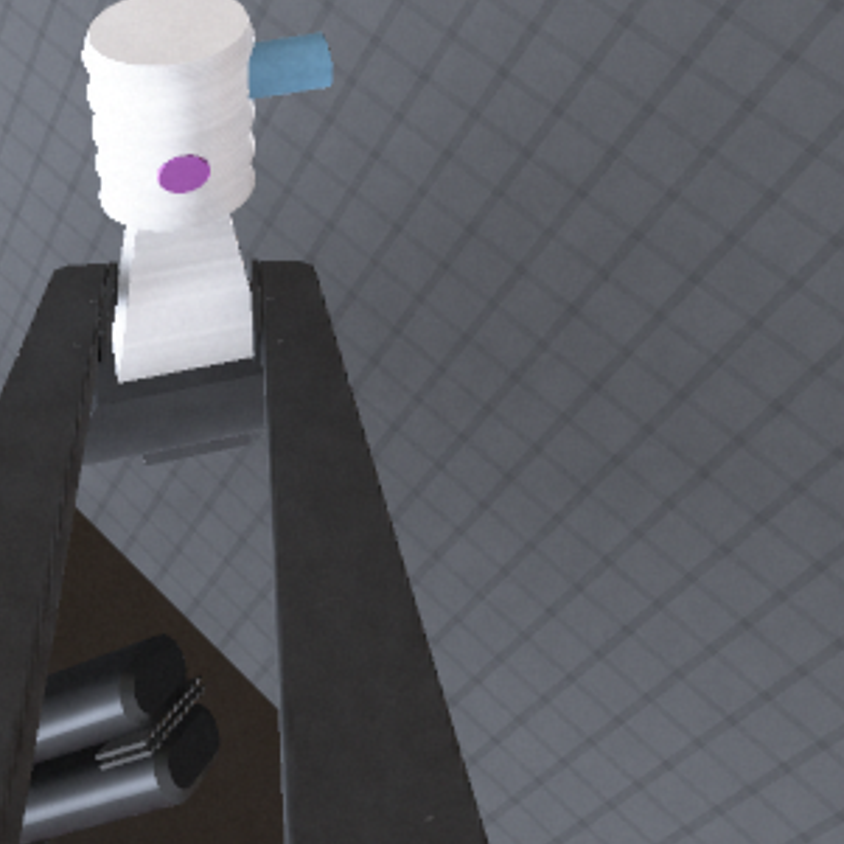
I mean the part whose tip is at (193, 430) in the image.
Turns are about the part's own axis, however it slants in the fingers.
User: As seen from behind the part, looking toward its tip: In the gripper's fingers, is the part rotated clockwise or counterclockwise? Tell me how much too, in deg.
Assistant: counterclockwise, 11 deg

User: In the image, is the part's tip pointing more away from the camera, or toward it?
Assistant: away

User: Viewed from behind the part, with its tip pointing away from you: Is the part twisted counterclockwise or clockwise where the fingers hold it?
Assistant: counterclockwise

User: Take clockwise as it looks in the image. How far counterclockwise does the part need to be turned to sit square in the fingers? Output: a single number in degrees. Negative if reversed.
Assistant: -11

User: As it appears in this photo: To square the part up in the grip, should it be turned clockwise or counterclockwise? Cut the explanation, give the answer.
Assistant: clockwise
